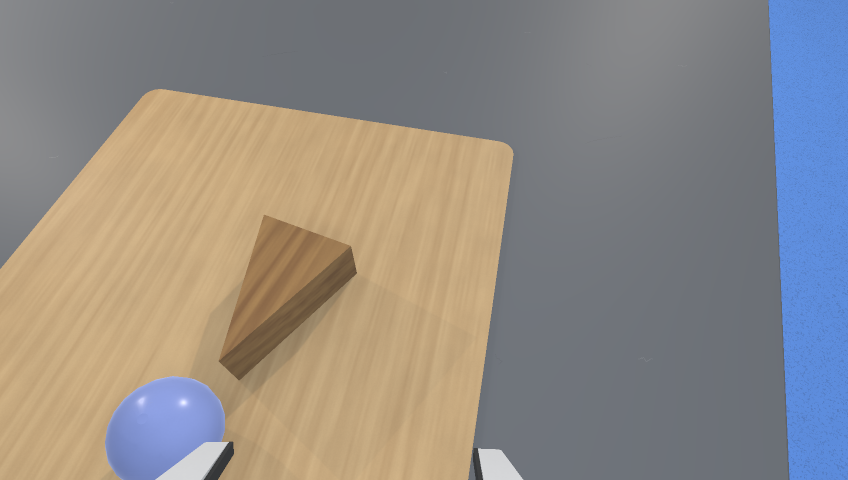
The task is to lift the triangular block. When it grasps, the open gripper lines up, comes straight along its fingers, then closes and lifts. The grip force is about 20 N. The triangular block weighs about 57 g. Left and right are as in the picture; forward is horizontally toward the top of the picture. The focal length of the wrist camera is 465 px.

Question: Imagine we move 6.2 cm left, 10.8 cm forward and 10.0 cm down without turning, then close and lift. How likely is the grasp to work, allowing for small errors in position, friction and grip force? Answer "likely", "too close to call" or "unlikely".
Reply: likely

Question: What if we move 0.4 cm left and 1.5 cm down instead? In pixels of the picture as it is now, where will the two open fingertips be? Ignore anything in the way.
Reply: [238, 455] and [457, 461]

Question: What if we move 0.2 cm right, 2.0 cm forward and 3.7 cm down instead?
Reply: [280, 408] and [464, 412]
